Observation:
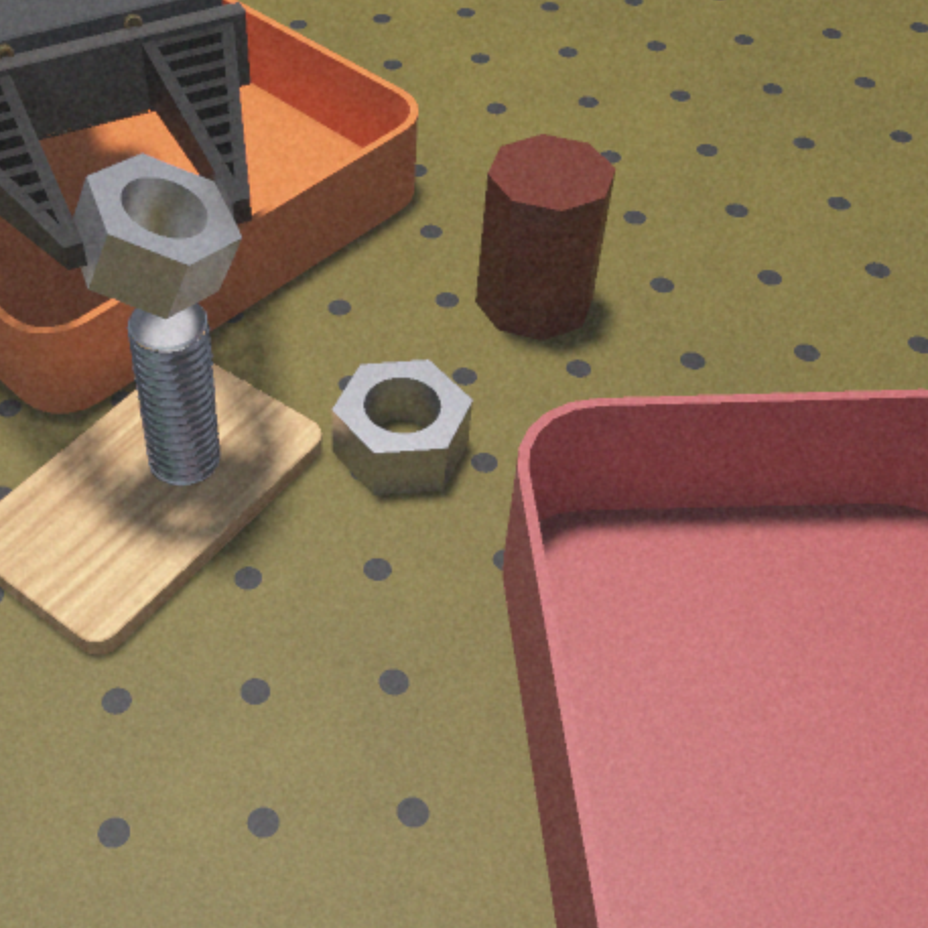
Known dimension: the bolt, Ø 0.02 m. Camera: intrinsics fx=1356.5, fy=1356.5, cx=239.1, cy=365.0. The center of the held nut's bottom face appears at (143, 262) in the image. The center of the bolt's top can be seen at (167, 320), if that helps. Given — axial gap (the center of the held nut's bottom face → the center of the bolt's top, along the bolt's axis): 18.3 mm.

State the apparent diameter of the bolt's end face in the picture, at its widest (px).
75 px

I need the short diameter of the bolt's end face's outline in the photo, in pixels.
51 px

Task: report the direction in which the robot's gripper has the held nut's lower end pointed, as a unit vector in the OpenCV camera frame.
[-0.32, 0.67, 0.67]

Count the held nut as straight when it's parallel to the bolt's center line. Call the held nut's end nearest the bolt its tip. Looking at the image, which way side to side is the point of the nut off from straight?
Left

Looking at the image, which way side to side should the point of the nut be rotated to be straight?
Right

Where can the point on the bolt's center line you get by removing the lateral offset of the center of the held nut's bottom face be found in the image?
(160, 262)

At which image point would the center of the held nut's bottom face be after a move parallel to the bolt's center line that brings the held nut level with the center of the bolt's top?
(151, 320)

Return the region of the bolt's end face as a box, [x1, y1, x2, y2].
[130, 295, 205, 346]

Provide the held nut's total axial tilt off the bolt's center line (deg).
22°
